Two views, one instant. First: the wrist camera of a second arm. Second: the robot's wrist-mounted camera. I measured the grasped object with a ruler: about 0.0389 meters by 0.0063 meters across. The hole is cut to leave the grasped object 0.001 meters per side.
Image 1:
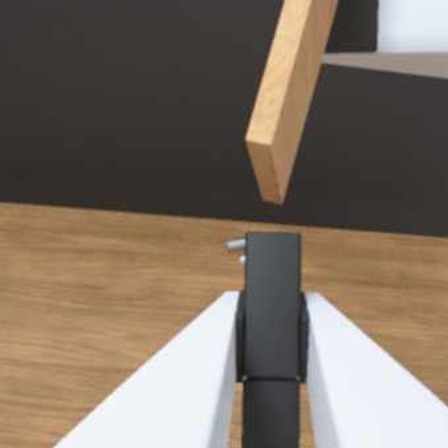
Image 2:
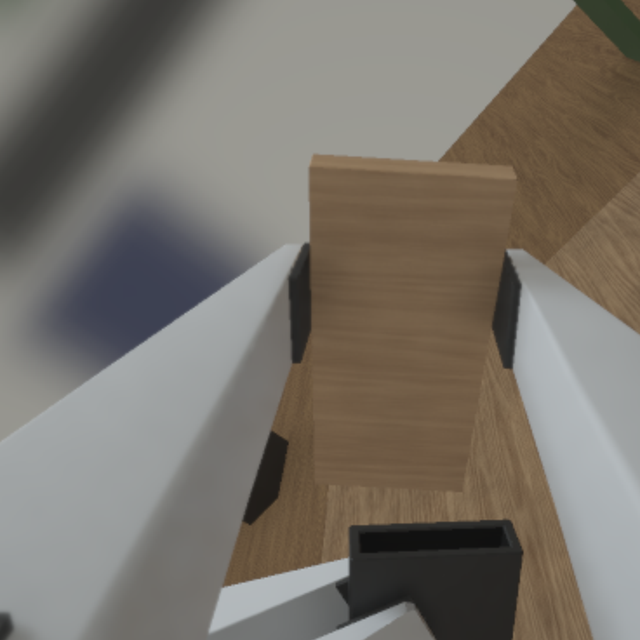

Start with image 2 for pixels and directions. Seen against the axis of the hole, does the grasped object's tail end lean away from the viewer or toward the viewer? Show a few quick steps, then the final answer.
If it were straight, the grasped object would be seen about 55° from end-on
It's seen about 41° from end-on
Its tail end leans 55 - 41 = 14° toward the viewer, so its tip points away from the viewer
So: toward
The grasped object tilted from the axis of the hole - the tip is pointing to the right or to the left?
left
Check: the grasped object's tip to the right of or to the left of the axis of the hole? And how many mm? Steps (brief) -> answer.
Tip at (388, 479), hole at (434, 538)
Gap along the axis ≈ 18.5 mm
Pushed straight in, it lands at (387, 535)
Its miss has a component of 47.3 px to the left
Scale that way ≈ 3.62 px/mm
Offset = 47.3 / 3.62 = 13.1 mm
So: left, 13.1 mm
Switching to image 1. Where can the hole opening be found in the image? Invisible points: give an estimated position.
(272, 253)
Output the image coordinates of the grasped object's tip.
(266, 176)
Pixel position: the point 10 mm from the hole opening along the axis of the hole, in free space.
(272, 220)
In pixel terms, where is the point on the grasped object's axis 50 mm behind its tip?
(312, 11)
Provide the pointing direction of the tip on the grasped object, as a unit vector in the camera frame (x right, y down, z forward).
[-0.26, 0.96, -0.08]
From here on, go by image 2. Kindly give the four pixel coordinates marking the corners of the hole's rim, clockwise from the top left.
(359, 531), (503, 525), (510, 545), (361, 551)
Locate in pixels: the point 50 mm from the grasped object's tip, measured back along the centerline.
(400, 330)
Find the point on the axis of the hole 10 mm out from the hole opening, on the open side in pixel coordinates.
(436, 508)
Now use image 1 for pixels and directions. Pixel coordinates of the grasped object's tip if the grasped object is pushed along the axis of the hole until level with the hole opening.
(265, 242)
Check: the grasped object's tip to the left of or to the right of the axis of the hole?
left
